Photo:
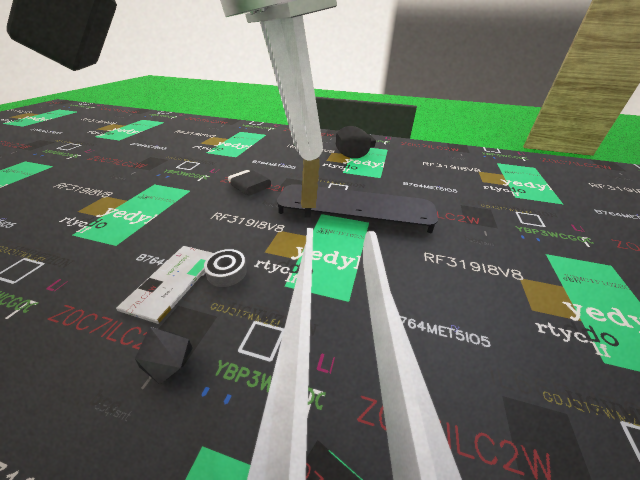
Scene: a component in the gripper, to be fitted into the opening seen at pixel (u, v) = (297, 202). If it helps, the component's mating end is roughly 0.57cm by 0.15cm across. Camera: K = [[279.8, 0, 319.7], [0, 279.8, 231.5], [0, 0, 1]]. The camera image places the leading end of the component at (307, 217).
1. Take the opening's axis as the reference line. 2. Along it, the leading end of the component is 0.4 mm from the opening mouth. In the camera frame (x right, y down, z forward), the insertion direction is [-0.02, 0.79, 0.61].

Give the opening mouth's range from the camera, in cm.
28.2 cm
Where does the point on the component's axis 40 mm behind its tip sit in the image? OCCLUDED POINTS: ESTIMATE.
(310, 174)
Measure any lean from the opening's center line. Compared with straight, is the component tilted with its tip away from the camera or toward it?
It's tilted with its tip toward the camera.
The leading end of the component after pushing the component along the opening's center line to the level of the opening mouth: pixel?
(307, 217)
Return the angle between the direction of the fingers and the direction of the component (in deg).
20°
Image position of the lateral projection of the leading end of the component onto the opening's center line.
(297, 202)
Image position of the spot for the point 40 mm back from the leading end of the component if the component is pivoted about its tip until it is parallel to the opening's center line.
(307, 177)
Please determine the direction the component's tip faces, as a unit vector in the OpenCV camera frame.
[-0.09, 0.89, 0.46]
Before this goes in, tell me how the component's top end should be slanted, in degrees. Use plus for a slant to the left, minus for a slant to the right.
+4°
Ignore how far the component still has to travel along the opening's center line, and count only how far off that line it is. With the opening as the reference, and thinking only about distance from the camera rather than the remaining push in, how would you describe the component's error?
Closer to the camera than the target
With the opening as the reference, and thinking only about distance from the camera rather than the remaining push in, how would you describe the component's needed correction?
Further from the camera
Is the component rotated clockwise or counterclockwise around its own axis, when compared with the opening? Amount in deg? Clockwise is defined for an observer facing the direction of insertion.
Hard to tell from this view: probably between 11° counterclockwise and 86° counterclockwise. A closer look or another angle would help.
